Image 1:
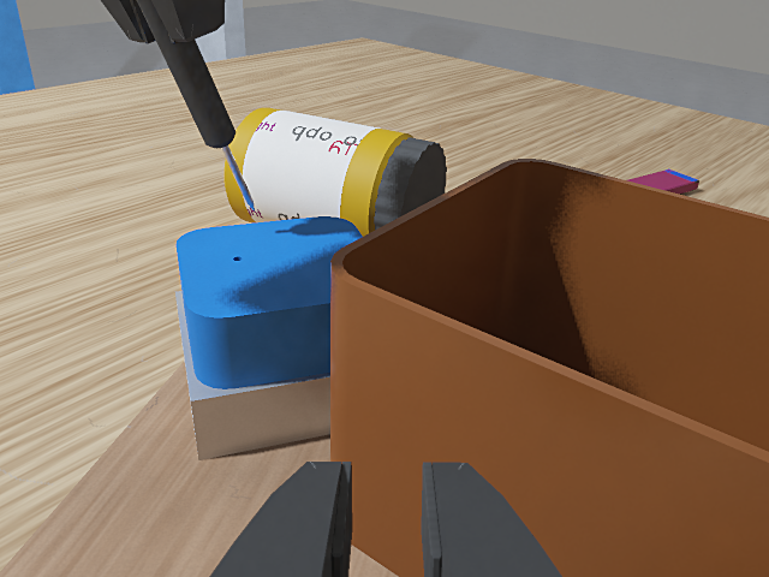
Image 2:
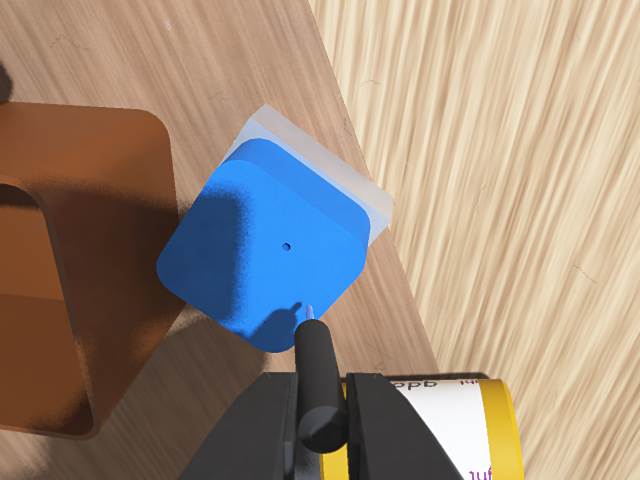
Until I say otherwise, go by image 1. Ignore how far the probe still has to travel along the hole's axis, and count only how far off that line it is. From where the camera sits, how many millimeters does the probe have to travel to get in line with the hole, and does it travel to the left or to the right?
6 mm, to the left
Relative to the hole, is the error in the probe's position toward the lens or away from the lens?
Away from the lens
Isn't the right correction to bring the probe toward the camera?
Yes
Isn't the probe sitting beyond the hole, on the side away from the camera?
Yes
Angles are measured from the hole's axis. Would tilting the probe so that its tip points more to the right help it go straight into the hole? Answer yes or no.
no
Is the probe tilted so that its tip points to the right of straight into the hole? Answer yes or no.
yes
